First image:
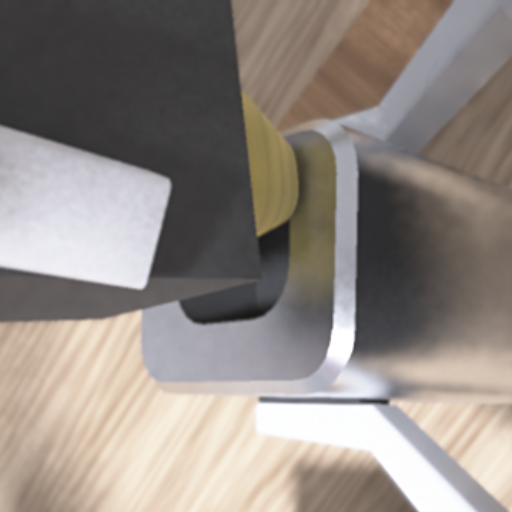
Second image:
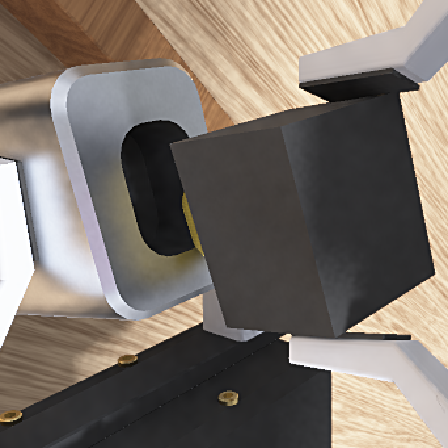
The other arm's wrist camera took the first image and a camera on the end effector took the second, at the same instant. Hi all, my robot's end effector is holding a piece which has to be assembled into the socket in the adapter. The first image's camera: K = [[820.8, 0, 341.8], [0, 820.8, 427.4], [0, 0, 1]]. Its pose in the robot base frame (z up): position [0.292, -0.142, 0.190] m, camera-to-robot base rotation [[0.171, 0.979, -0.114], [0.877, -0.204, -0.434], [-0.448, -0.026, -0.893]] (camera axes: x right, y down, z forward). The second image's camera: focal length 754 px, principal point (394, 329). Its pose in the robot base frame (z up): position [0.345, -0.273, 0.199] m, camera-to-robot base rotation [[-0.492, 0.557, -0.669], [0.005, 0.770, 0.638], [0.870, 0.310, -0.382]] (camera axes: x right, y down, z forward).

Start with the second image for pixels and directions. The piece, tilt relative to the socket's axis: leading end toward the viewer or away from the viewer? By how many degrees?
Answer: 7 degrees away
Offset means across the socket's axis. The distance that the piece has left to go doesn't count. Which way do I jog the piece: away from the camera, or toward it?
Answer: toward
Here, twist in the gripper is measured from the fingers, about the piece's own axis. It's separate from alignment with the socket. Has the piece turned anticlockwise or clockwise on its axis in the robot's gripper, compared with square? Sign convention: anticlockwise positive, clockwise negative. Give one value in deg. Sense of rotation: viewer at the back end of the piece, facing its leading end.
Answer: 25
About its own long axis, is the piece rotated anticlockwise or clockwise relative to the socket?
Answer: anticlockwise
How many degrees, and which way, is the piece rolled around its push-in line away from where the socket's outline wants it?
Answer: 3° counterclockwise.
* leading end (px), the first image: (260, 187)
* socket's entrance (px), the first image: (228, 255)
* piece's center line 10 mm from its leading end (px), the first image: (196, 180)
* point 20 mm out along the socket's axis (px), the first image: (96, 230)
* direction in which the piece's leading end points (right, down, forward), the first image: [0.71, -0.12, 0.69]
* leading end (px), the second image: (208, 217)
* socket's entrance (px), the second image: (167, 188)
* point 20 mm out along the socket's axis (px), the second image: (243, 181)
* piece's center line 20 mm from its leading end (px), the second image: (274, 214)
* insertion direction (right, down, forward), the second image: [-0.85, -0.04, 0.53]
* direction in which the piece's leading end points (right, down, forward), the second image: [-0.78, -0.06, 0.63]
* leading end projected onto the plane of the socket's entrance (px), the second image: (205, 217)
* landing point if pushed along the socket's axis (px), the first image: (265, 189)
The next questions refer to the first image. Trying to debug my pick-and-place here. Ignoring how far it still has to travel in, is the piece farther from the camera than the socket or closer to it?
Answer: Closer
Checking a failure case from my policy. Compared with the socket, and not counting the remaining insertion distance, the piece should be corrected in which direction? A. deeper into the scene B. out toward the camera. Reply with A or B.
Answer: A
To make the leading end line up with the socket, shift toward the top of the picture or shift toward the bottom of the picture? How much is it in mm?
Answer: 9.6 mm down
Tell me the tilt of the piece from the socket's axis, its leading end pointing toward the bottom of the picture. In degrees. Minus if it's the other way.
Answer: -7
